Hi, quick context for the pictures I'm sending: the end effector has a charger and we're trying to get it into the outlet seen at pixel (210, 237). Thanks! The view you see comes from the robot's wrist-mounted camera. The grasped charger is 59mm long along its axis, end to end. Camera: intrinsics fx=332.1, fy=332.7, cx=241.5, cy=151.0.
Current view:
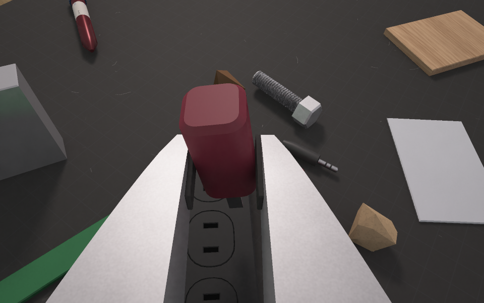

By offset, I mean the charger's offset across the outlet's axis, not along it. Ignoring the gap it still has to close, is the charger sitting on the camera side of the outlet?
No

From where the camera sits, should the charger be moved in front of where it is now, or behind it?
in front

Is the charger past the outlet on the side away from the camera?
Yes

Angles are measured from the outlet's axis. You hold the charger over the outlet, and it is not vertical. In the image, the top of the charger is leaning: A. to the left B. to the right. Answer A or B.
A

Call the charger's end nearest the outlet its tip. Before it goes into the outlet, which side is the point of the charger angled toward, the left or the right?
It's angled toward the right.

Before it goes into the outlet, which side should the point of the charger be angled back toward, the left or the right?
It should be angled back toward the left.

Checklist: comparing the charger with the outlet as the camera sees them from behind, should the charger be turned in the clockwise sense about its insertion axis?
No

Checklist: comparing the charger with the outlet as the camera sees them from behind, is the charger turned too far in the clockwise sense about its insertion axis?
Yes

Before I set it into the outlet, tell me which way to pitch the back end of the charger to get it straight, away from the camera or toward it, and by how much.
Toward the camera by 2°

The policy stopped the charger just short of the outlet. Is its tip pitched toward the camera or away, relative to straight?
Its tip is pitched toward the camera.

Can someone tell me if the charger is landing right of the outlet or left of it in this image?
It's landing right of it.

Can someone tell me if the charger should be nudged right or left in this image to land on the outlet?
It should be nudged left.

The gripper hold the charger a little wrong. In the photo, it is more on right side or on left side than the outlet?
Right side
